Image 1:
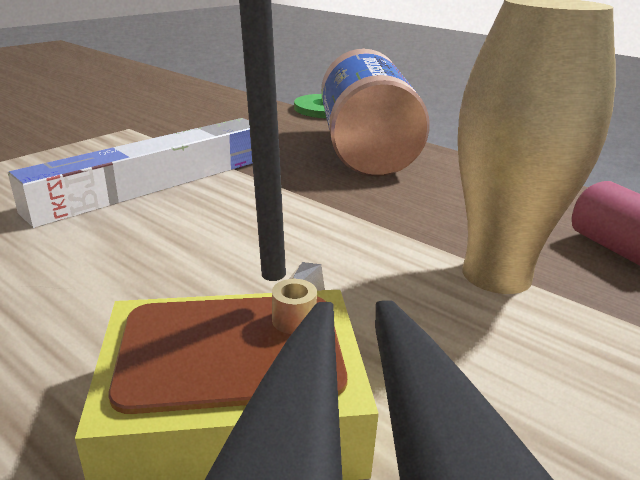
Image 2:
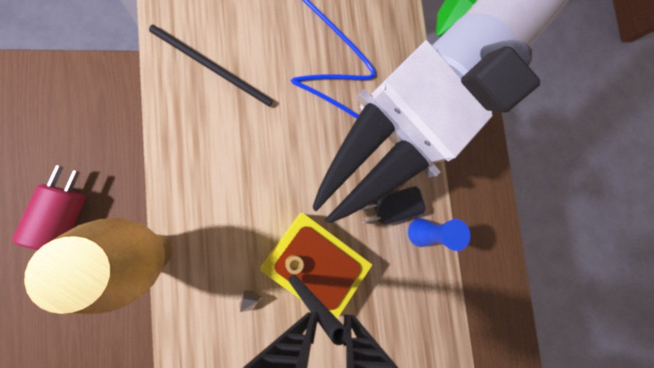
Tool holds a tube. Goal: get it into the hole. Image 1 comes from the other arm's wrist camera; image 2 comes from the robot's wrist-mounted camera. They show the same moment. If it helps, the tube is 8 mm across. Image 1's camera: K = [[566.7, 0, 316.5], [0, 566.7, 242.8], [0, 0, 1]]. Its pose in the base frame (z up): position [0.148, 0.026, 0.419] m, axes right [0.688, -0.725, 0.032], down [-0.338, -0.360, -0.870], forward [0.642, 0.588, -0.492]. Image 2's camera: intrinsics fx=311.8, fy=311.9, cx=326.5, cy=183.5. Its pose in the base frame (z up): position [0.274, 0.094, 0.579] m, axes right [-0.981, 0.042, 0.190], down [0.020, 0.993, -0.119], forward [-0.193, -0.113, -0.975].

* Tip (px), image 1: [273, 273]
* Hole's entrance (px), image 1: [294, 291]
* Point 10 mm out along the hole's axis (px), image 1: [294, 263]
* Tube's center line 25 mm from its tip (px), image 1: [269, 206]
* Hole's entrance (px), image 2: [294, 265]
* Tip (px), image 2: [293, 279]
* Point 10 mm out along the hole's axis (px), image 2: [295, 266]
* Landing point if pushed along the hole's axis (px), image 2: [293, 279]
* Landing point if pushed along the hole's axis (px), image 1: [273, 275]
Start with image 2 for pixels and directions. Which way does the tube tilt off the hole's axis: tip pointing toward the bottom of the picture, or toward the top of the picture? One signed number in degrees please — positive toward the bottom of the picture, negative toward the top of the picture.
0
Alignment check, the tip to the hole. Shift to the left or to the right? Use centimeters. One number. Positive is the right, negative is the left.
+0.11
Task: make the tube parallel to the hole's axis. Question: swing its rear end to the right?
No
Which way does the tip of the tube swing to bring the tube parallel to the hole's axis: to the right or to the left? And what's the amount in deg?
Right, 4°
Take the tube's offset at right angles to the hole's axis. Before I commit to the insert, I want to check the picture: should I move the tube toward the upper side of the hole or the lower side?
Move it toward the upper side in the picture.
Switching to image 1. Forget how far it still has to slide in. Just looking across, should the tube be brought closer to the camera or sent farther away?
closer
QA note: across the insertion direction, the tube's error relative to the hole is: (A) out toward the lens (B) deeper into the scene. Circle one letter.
B
